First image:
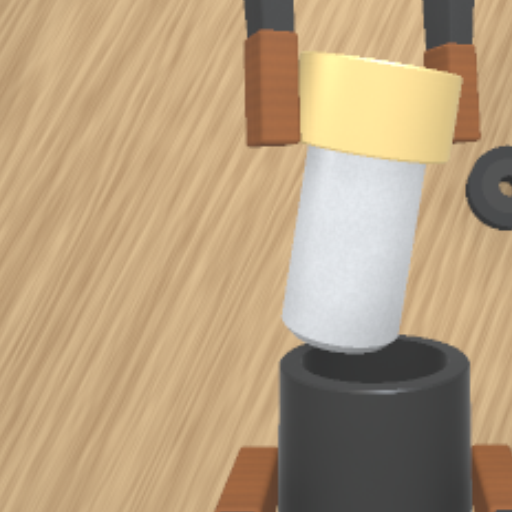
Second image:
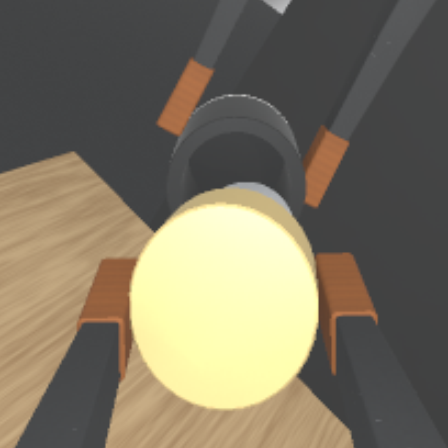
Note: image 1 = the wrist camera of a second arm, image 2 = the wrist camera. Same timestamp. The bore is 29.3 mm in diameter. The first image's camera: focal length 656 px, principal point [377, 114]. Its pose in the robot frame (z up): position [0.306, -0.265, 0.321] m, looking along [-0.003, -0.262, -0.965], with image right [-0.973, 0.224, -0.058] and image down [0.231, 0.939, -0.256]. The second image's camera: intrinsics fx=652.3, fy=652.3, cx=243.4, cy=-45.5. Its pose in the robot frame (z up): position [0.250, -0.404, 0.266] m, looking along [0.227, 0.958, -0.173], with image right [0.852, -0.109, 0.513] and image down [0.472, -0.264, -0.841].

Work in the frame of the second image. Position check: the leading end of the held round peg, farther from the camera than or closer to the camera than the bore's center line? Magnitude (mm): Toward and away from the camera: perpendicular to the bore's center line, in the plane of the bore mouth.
farther, 10 mm
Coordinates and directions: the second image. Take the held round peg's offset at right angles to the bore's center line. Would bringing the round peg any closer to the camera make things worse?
No
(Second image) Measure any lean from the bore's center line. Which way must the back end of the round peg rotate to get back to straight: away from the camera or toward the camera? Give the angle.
Away from the camera, 10°
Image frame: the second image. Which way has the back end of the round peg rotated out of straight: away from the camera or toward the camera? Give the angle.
Toward the camera, 10°
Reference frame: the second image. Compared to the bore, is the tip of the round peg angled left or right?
Right.
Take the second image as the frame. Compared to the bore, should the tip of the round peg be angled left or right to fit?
Left.
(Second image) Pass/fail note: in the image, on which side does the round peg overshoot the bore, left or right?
Right
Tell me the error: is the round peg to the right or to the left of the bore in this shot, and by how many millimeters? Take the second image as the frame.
To the right, 3 millimeters
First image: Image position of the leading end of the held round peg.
[339, 332]
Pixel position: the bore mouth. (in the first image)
[374, 358]
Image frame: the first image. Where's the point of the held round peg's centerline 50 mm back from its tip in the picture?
[376, 95]
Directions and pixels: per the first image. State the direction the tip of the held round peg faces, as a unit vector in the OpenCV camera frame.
[-0.16, 0.99, 0.04]
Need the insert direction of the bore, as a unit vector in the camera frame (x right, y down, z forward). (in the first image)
[0.00, 1.00, -0.07]
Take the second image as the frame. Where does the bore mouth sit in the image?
[236, 187]
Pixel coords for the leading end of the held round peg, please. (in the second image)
[247, 230]
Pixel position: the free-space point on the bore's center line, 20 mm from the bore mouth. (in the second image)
[235, 216]
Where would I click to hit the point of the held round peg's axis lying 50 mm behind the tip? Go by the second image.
[226, 293]
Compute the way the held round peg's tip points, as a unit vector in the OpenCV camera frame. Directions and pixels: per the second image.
[0.09, 0.18, 0.98]
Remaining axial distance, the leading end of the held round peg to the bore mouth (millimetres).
3 mm
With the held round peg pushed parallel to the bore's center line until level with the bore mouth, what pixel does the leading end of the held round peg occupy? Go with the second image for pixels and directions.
[247, 225]
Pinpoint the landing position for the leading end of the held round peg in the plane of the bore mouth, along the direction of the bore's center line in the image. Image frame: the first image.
[339, 347]
